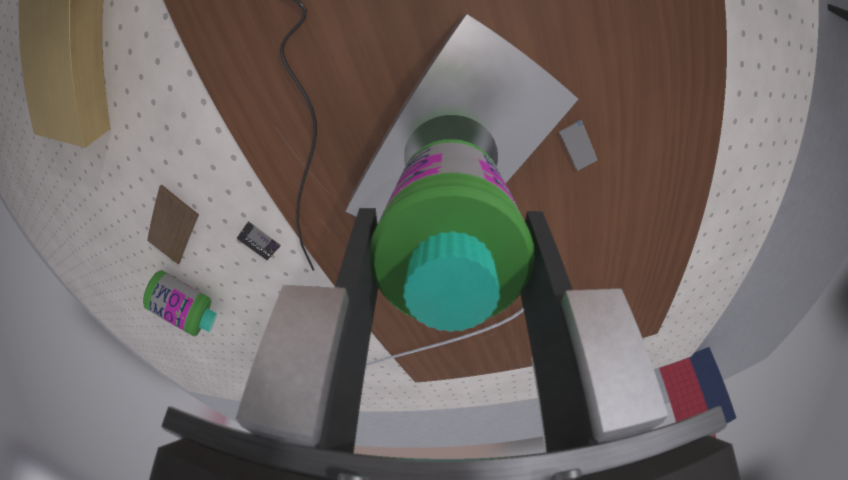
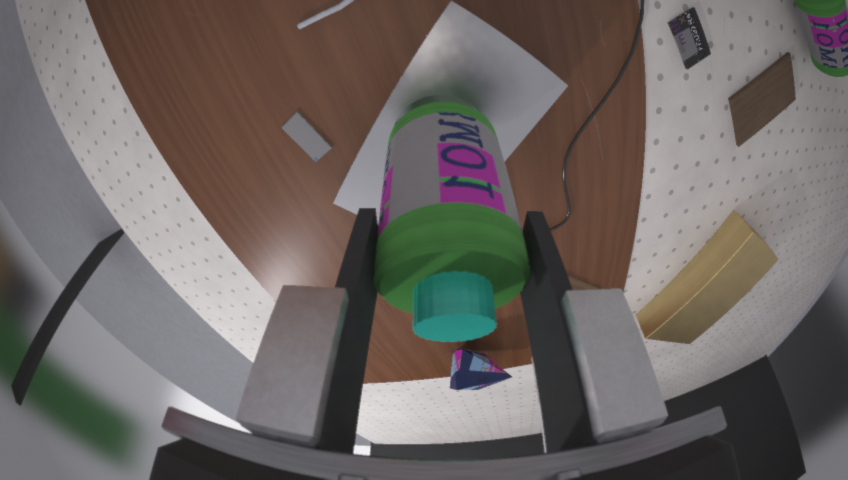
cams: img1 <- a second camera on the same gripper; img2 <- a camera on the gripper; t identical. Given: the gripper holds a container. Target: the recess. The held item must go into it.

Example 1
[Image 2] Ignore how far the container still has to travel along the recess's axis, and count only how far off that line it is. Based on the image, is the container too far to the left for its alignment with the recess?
No
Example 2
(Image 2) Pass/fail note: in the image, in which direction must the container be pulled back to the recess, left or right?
Left
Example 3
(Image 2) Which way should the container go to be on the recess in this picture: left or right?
left
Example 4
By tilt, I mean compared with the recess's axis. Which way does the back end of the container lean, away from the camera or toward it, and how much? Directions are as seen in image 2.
Away from the camera, 13 degrees.
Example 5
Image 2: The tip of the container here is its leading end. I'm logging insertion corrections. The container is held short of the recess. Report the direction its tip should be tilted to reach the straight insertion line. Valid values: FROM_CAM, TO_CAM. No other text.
FROM_CAM
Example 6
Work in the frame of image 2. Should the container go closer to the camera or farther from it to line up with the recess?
Farther
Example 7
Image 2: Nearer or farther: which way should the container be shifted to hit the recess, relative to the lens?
Farther
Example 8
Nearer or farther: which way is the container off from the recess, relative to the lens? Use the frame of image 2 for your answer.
Nearer
